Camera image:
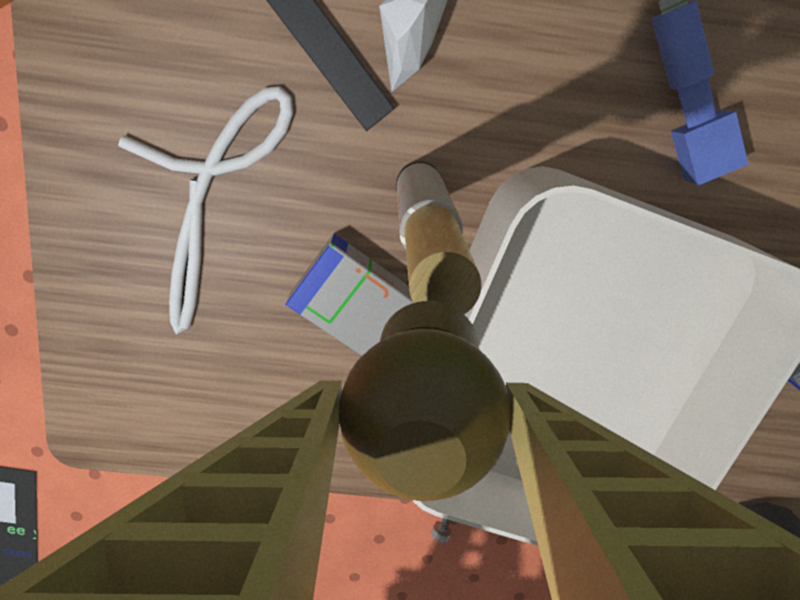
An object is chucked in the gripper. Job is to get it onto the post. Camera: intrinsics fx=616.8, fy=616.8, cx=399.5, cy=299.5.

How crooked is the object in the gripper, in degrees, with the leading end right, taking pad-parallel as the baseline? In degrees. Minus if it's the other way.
4
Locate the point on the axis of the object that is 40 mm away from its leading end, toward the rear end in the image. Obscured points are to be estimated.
(422, 441)
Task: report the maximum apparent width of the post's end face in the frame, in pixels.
72 px
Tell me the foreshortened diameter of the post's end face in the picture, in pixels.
67 px
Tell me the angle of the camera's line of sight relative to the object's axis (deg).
25°
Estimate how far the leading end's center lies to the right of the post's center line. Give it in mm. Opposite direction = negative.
-7
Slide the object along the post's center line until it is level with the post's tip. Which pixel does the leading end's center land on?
(424, 313)
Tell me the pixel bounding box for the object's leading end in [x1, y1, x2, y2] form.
[380, 300, 478, 390]
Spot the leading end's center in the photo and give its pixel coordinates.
(429, 346)
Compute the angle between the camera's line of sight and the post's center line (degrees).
20°
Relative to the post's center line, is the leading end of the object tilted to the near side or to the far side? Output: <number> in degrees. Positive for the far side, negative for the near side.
1
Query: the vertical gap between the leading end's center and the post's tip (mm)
21 mm
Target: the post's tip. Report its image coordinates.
(445, 286)
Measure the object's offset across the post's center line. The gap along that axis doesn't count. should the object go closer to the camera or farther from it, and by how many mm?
closer to the camera, 6 mm
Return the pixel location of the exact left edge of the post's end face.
(410, 293)
